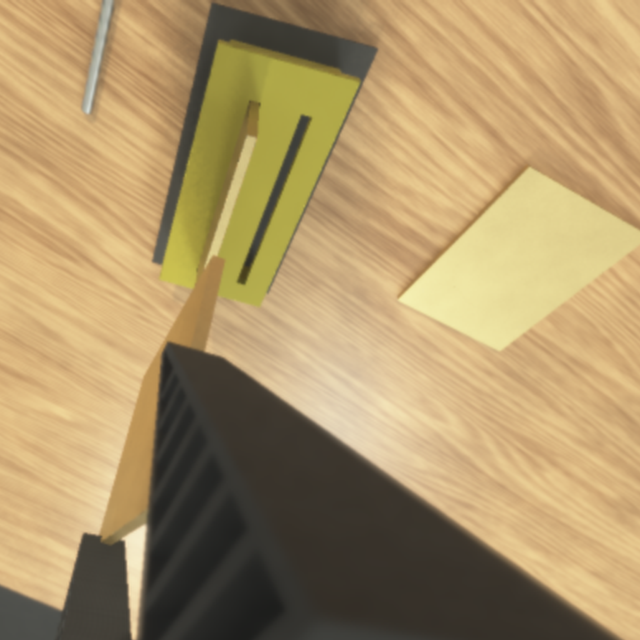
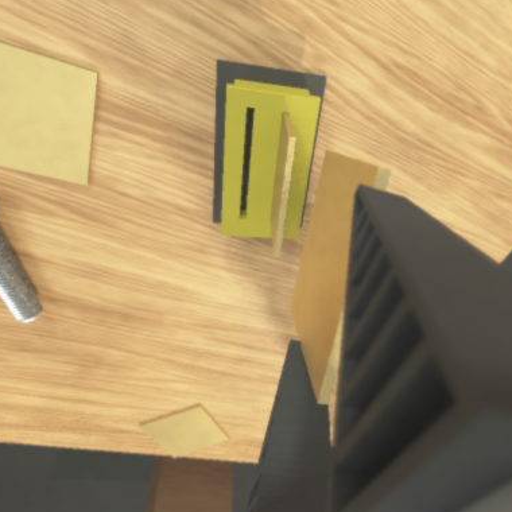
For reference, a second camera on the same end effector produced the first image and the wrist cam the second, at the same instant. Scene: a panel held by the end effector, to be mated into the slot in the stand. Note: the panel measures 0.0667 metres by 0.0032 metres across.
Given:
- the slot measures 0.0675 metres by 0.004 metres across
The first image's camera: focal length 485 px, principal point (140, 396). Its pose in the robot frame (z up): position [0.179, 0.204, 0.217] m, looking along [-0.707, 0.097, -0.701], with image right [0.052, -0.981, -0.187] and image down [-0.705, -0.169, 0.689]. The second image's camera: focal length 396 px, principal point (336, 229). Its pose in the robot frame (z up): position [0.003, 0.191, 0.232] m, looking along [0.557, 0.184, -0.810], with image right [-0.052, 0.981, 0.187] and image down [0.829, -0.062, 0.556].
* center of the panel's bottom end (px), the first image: (176, 329)
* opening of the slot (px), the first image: (269, 210)
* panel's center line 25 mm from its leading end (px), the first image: (156, 404)
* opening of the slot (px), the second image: (246, 167)
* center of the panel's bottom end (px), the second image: (310, 232)
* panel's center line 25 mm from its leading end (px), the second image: (323, 252)
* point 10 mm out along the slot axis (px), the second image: (246, 175)
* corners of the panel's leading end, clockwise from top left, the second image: (325, 149), (333, 151), (296, 308), (289, 307)
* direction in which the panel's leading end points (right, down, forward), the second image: [-0.24, -0.26, 0.93]
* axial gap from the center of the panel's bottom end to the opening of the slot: 75.9 mm
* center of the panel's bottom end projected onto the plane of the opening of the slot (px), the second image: (292, 155)
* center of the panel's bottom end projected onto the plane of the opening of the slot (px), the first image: (201, 217)
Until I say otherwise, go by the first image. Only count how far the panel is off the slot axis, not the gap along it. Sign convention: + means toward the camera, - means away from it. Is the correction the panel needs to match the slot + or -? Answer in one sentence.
The correction is +.
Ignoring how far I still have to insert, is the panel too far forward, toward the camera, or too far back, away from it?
It's too far back.
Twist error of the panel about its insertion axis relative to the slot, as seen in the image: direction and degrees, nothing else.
clockwise 7°
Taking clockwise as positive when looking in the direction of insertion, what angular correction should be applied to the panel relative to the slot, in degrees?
-7°
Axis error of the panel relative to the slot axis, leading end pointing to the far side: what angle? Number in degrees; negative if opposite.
-18
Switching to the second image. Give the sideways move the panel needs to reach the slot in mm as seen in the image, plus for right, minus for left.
-25.9 mm
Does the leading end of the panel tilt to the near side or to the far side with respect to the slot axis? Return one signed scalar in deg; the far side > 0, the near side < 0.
+18
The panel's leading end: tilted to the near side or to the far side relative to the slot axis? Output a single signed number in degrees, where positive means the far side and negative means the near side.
+18
